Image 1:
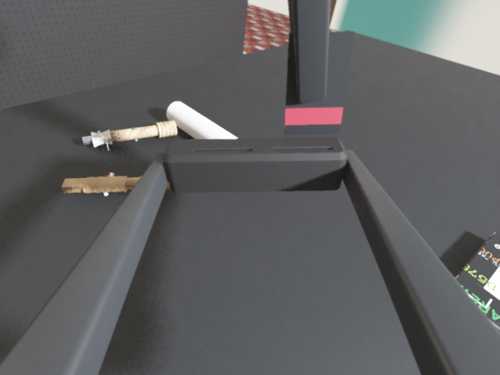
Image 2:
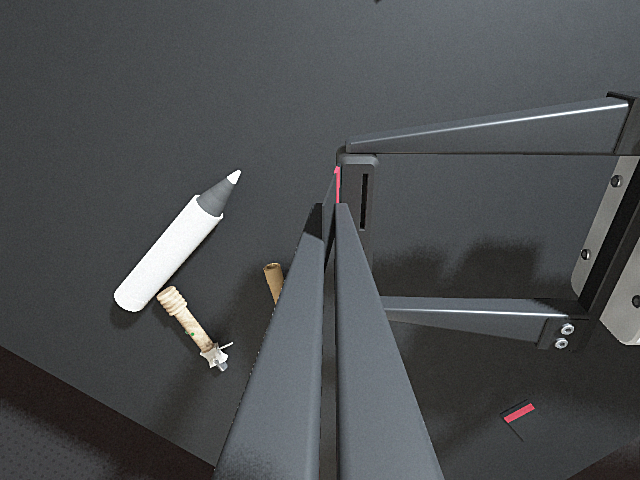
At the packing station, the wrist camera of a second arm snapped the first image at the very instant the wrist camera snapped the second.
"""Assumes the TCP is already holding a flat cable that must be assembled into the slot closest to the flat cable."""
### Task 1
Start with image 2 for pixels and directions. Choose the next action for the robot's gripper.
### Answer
Tilt the flat cable's tail end 8° right, pivoting on its tip. Shift the flat cable 8 mm right and 6 mm away from the camera. Then guide it straight in.
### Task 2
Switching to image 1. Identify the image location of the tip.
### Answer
(311, 133)
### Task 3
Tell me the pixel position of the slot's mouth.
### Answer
(302, 148)
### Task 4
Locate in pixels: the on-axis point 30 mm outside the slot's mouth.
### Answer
(313, 60)
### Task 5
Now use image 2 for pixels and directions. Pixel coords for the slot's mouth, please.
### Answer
(363, 203)
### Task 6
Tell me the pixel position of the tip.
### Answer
(338, 192)
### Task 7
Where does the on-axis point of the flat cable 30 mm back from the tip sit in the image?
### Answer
(325, 234)
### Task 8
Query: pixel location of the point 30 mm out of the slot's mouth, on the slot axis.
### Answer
(371, 247)
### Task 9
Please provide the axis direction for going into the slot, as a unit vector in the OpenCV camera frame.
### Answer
[0.03, -0.50, 0.87]
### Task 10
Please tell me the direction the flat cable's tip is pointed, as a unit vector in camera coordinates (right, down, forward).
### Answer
[0.16, -0.49, 0.86]
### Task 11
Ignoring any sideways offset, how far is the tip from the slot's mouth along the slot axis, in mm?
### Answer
1 mm
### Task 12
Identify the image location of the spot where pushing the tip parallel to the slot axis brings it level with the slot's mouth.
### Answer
(338, 191)
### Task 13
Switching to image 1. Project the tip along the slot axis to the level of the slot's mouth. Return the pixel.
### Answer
(311, 135)
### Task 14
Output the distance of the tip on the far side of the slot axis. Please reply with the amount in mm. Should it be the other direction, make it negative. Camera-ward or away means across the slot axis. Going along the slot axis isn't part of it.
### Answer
+9
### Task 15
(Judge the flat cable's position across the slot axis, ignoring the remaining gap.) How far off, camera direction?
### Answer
9 mm too far from the camera.
